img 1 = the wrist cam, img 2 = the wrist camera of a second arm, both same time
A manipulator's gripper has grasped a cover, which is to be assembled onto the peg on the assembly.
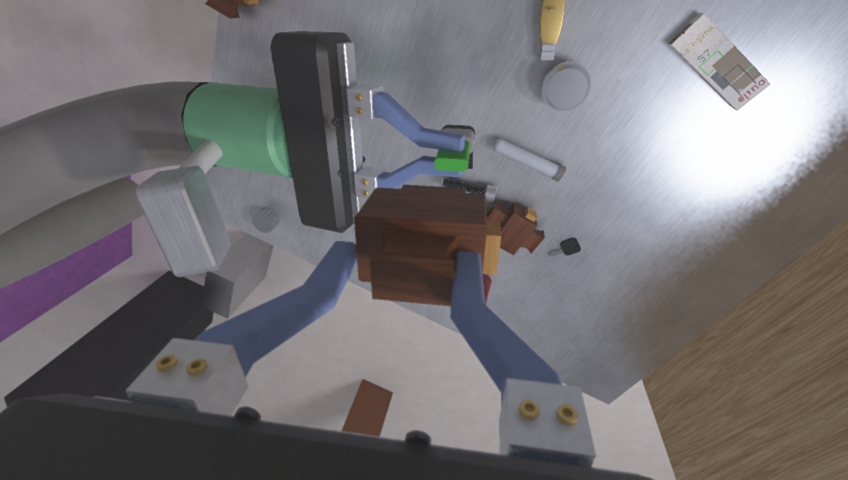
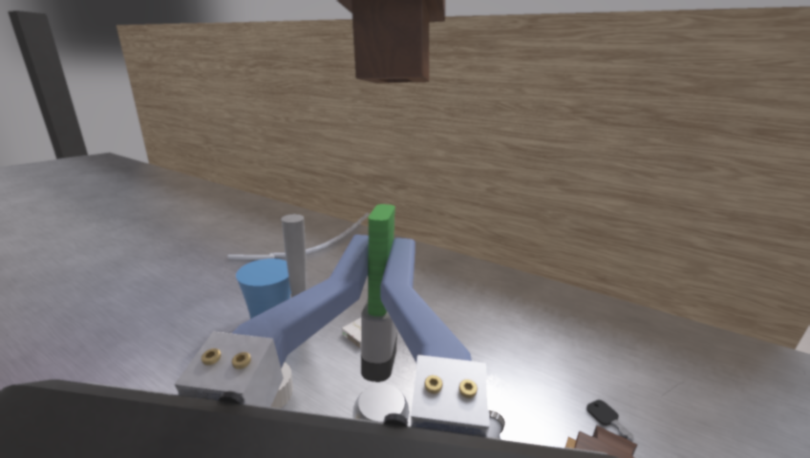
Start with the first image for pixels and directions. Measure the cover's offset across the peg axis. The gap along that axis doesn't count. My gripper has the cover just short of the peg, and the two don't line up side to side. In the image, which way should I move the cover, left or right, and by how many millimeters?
Right, 4.1 mm

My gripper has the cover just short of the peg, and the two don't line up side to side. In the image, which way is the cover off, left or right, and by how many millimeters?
Left, 4.1 mm

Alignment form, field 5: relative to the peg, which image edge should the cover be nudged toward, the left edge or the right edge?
Right edge

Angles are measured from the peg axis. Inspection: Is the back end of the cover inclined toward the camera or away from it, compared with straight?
The back end is inclined 3° toward the camera.

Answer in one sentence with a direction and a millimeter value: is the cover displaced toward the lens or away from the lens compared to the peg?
It is displaced 5.6 mm away from the lens.

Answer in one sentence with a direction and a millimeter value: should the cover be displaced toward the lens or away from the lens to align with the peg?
It should be displaced 5.6 mm toward the lens.
